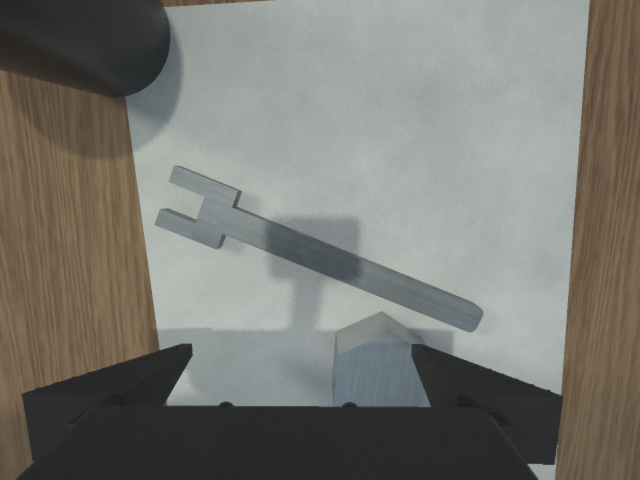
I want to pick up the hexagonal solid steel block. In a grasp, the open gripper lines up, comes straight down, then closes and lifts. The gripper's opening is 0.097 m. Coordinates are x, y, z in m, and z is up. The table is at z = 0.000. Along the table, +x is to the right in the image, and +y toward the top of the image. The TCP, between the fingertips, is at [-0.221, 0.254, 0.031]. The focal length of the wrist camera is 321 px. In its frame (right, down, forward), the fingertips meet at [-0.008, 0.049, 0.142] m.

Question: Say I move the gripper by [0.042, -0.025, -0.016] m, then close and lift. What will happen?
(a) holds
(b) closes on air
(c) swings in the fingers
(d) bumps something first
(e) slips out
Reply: a

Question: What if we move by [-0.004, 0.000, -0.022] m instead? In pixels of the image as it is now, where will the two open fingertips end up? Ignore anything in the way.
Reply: [202, 328] and [392, 328]

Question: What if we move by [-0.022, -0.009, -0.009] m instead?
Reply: [156, 358] and [359, 358]

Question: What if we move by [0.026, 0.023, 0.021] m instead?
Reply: [236, 320] and [502, 320]

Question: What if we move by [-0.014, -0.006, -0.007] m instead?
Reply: [169, 353] and [375, 354]

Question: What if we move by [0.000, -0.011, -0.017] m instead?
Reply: [207, 352] and [401, 352]
